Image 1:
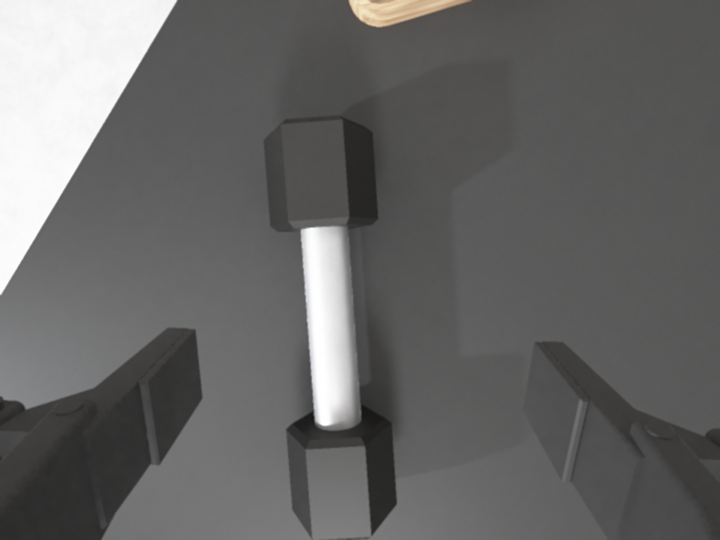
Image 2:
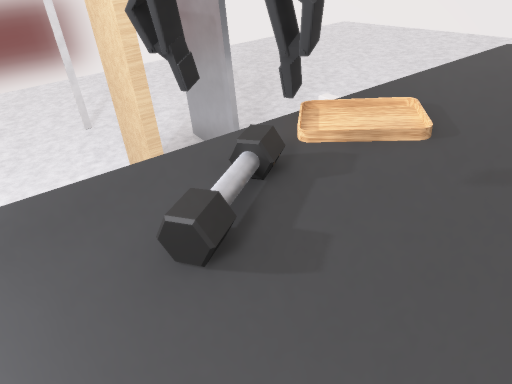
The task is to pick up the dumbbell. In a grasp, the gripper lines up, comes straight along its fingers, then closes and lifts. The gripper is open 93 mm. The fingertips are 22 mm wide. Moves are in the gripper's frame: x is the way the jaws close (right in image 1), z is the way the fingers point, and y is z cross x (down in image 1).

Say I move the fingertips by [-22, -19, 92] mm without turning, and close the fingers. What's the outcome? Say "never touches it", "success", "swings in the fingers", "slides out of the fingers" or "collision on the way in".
slides out of the fingers

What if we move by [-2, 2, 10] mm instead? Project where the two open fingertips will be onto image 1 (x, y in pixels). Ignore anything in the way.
[207, 351] and [508, 362]

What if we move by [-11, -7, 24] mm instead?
[194, 307] and [473, 317]

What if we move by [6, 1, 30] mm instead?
[250, 322] and [513, 332]
